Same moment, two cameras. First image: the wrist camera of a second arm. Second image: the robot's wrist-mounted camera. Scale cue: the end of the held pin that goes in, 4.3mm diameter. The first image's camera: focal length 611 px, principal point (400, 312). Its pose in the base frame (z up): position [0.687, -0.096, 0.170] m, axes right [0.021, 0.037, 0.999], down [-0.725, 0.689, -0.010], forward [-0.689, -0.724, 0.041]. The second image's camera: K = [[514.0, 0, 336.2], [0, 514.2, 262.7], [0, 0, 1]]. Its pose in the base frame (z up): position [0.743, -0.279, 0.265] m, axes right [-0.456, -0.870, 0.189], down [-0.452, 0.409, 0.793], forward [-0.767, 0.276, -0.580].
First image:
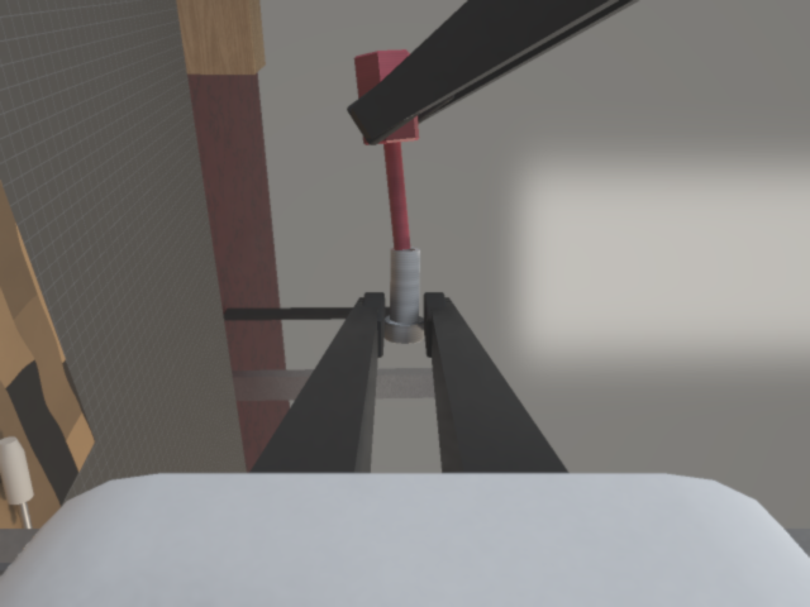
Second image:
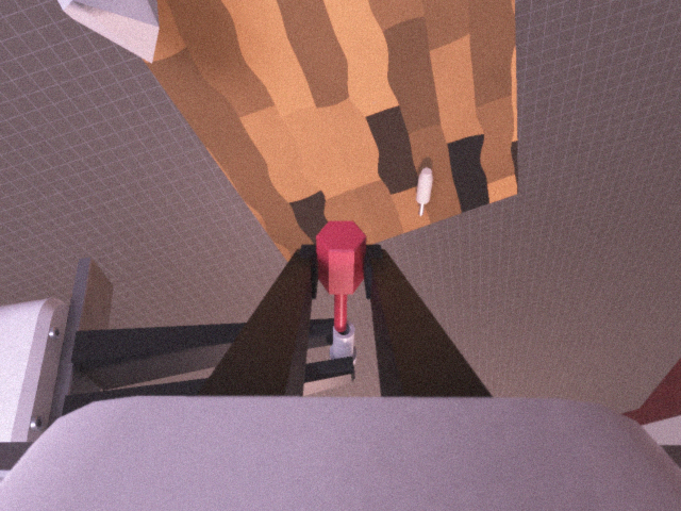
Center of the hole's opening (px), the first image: (405, 249)
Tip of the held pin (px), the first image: (402, 248)
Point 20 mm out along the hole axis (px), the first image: (406, 170)
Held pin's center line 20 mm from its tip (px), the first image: (394, 169)
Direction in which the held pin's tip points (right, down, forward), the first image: [0.10, 0.96, 0.26]
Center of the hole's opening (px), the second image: (343, 329)
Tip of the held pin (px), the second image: (340, 327)
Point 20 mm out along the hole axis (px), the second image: (344, 299)
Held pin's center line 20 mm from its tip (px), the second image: (340, 292)
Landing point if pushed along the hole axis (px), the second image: (340, 327)
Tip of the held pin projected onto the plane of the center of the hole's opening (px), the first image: (402, 250)
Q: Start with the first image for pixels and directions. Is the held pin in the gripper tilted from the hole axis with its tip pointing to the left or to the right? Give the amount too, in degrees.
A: Right, 6.2°
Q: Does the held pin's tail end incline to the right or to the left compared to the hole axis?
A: Left
